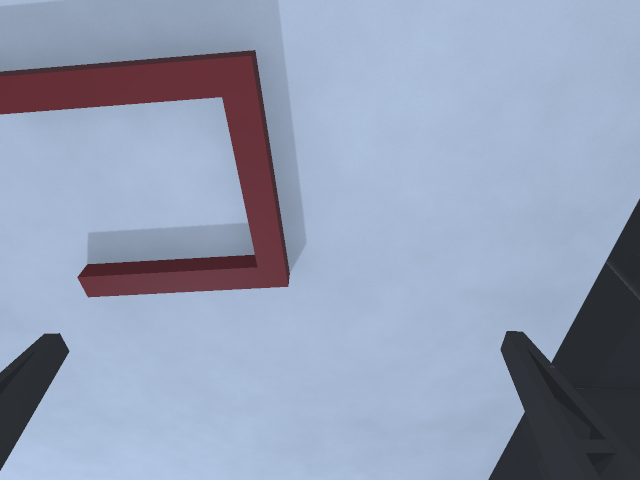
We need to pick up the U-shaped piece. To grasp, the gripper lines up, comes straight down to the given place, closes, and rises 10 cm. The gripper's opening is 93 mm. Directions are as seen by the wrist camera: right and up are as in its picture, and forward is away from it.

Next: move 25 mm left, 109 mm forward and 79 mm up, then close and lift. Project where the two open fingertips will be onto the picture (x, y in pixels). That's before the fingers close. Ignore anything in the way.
(152, 120) and (348, 117)

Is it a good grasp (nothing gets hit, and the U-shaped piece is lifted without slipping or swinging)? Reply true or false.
true

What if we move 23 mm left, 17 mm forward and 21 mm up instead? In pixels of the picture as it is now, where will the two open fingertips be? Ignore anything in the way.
(16, 242) and (381, 239)

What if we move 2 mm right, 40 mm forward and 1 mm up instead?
(150, 306) and (453, 305)

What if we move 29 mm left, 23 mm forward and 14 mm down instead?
(8, 375) and (356, 374)

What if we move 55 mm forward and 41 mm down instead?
(162, 422) and (432, 422)
